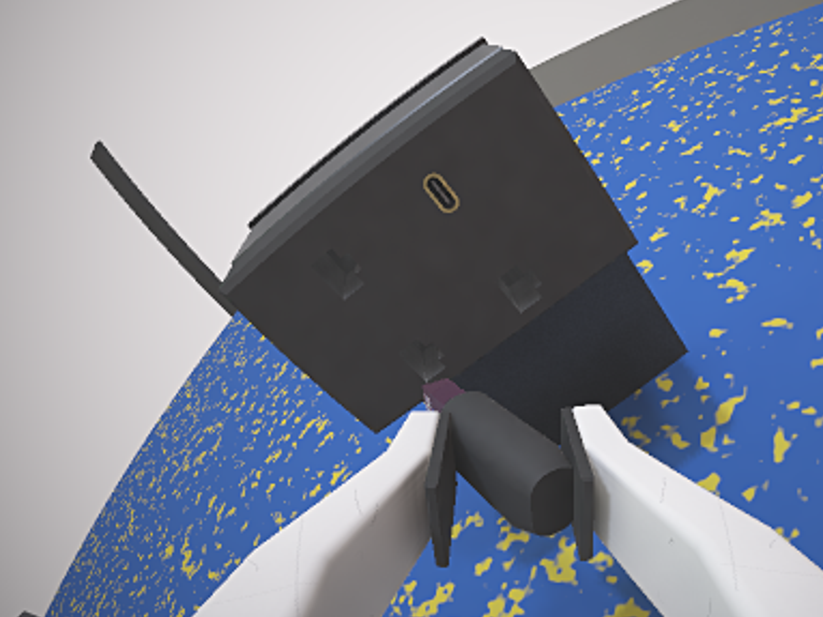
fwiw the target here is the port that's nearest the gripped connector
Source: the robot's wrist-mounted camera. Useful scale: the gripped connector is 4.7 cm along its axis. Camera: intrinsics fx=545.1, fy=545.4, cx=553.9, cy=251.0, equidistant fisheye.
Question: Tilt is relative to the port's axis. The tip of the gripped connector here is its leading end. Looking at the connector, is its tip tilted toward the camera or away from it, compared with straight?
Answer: away
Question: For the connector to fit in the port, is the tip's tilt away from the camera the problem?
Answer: Yes
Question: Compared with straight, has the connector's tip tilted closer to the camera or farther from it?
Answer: Farther from the camera.
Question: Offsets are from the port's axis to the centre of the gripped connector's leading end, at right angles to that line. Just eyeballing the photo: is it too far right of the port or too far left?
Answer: It's too far right.
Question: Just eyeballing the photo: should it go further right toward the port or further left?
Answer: It should go further left.
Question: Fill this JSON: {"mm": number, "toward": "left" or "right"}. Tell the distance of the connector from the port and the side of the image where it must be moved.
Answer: {"mm": 2.2, "toward": "left"}
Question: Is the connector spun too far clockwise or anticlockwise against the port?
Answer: clockwise
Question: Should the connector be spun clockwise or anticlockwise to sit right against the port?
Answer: anticlockwise
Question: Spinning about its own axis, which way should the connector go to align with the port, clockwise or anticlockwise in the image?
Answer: It should go anticlockwise.
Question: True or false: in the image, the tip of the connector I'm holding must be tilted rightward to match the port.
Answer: True
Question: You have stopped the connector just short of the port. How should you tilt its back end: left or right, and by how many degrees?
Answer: Left, 20°
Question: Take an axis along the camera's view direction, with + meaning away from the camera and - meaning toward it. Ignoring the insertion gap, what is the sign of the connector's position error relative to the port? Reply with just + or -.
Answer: +
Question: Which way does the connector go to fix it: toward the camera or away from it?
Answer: Toward the camera, 1.2 mm.
